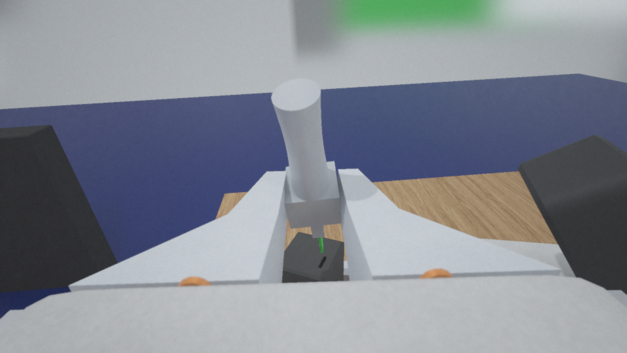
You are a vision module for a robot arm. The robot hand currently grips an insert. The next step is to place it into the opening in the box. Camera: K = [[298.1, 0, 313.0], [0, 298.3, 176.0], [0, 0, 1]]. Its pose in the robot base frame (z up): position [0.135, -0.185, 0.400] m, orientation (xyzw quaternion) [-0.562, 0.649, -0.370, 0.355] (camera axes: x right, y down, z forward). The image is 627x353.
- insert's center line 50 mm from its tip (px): [305, 148]
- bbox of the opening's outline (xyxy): [318, 255, 327, 267]
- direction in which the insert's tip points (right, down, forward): [0.12, 0.75, 0.65]
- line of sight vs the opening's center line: 48°
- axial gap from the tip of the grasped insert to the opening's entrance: 12.0 mm
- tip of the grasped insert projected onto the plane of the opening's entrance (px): [322, 268]
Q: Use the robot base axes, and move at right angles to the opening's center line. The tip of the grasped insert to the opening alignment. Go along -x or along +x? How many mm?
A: +x, 3.9 mm
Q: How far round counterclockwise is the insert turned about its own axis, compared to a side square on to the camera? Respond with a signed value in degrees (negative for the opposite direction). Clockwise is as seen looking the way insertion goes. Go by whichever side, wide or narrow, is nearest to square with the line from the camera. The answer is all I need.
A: -5
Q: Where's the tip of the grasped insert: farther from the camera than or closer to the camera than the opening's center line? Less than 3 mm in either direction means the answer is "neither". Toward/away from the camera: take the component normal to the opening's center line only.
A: closer
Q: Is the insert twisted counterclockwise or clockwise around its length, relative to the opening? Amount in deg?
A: counterclockwise, 23°
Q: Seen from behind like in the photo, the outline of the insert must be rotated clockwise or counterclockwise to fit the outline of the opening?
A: clockwise
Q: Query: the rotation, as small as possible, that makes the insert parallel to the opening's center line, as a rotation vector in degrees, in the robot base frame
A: [7, 14, 0]
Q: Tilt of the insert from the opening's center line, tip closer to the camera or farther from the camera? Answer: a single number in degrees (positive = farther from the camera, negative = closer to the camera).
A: 15
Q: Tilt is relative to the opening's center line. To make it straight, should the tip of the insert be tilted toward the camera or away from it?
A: The tip should be tilted 15° toward the camera.
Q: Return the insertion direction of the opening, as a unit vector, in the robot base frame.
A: [-0.03, 0.02, -1.00]
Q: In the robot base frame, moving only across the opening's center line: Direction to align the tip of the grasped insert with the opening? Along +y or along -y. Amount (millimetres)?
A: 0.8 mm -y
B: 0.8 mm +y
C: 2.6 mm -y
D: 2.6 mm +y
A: A
